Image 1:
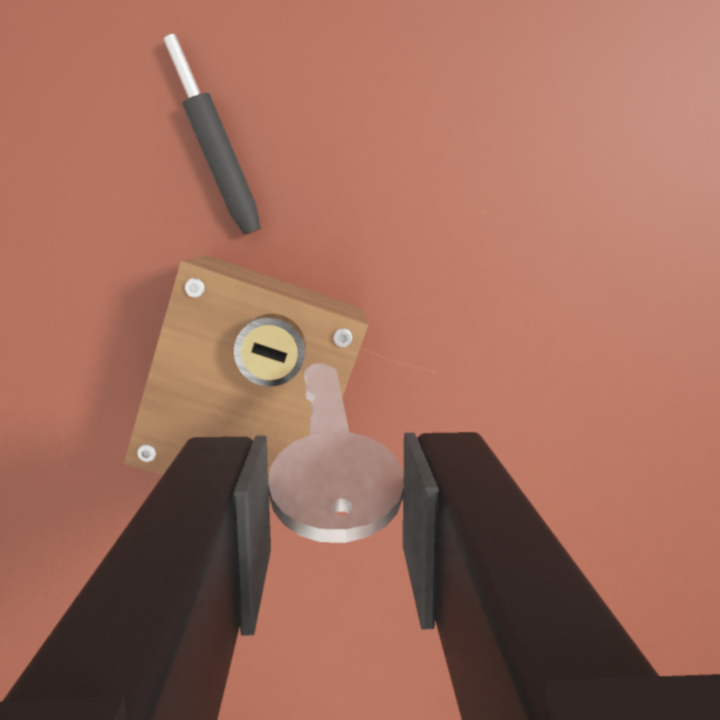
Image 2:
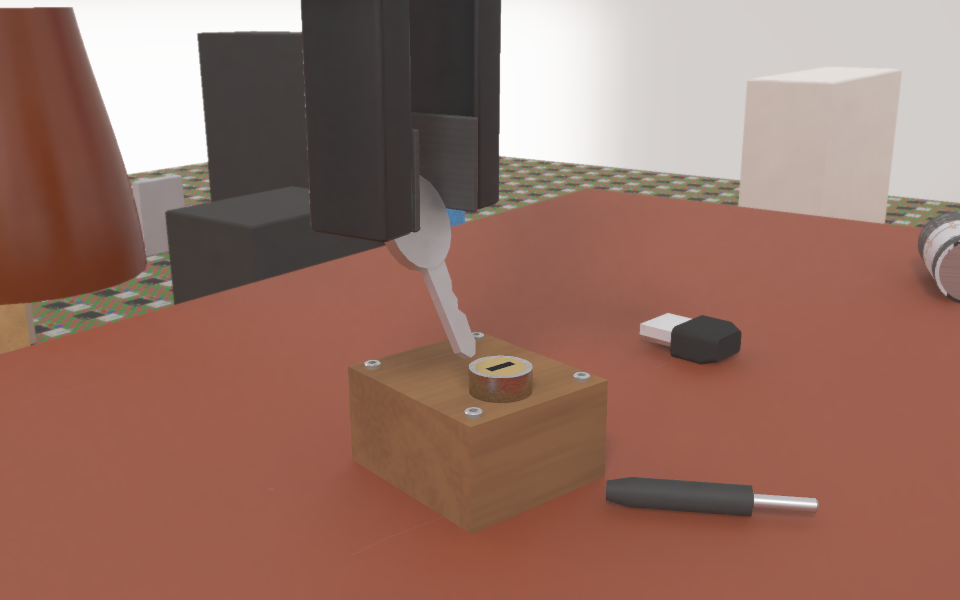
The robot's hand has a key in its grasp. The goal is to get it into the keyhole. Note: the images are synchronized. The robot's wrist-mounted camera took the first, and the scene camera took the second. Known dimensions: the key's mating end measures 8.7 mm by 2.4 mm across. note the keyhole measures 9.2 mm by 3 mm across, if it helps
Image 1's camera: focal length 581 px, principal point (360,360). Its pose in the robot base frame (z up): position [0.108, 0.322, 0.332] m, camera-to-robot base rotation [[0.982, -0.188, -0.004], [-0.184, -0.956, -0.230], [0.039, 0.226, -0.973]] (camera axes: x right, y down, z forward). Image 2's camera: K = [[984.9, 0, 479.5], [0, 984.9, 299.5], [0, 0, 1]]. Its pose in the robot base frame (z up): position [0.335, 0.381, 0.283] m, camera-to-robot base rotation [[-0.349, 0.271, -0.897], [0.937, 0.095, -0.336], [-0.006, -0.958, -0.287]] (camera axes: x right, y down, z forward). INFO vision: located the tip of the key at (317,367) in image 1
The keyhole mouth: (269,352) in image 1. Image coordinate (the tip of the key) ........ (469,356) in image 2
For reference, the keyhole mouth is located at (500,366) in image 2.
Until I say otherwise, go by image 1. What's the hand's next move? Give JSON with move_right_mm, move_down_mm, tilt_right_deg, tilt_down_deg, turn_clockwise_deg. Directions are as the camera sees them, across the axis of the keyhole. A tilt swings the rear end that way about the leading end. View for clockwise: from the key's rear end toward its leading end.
{"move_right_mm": -12.8, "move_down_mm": -2.5, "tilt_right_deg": -7, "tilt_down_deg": -20, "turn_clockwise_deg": 20}
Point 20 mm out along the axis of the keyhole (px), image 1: (259,371)
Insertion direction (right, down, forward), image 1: [-0.04, -0.23, 0.97]
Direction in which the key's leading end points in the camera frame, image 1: [-0.15, -0.55, 0.82]
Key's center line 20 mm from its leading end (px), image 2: (442,290)
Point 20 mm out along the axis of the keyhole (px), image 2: (500,299)
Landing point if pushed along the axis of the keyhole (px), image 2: (470,379)
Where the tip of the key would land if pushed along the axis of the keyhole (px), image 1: (318,361)
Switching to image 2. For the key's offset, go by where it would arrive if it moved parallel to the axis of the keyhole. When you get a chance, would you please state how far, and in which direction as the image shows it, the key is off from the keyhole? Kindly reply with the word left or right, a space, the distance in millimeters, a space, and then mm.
left 8.7 mm
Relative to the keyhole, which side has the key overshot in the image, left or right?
Left
